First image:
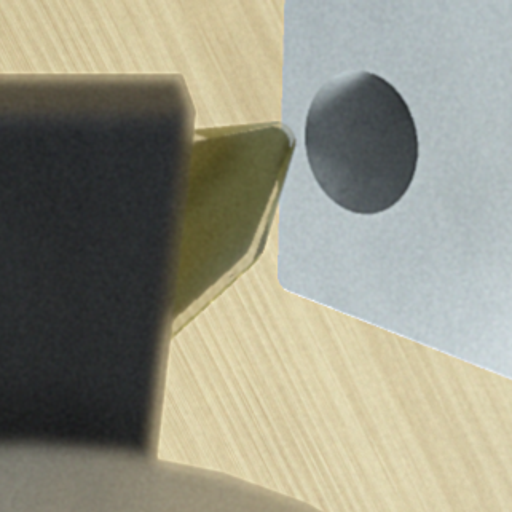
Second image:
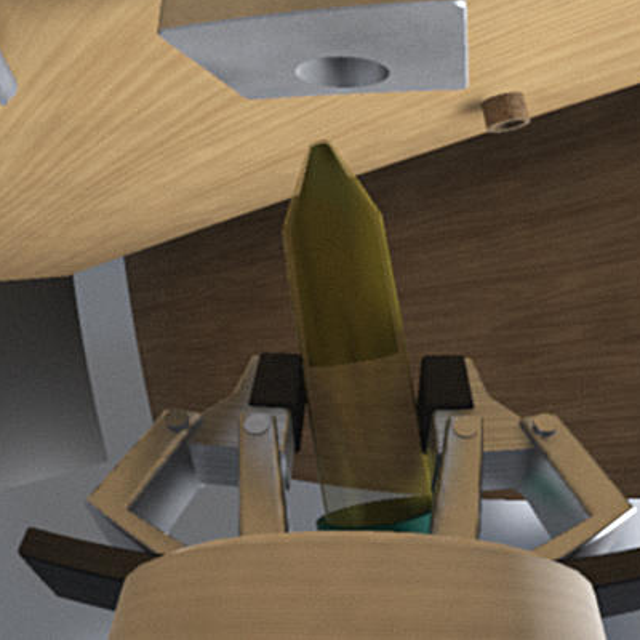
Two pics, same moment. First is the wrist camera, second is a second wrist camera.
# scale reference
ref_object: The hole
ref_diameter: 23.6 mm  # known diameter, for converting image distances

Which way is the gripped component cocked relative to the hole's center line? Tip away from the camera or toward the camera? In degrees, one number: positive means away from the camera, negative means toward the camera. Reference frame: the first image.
+6
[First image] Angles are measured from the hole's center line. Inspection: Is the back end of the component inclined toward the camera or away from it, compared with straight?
The back end is inclined 6° toward the camera.
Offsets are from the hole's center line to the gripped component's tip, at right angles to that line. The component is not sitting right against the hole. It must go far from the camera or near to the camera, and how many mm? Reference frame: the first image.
Far from the camera, by 3 mm.
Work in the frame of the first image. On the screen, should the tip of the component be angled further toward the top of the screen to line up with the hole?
No
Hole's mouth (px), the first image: [358, 144]
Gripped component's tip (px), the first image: [279, 138]
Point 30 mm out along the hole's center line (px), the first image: [218, 187]
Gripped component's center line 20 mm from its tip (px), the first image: [201, 203]
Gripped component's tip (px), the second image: [319, 145]
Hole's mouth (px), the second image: [342, 73]
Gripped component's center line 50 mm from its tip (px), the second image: [352, 351]
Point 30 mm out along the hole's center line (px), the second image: [340, 192]
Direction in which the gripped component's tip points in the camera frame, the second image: [-0.16, -0.93, 0.34]
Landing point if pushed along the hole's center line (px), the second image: [322, 73]
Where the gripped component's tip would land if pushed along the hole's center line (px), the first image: [364, 113]
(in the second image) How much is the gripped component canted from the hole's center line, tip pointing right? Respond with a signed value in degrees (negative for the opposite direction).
-9
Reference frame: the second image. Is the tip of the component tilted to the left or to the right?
The tip is tilted to the left.
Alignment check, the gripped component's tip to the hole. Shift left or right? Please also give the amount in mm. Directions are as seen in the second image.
Right, 5 mm
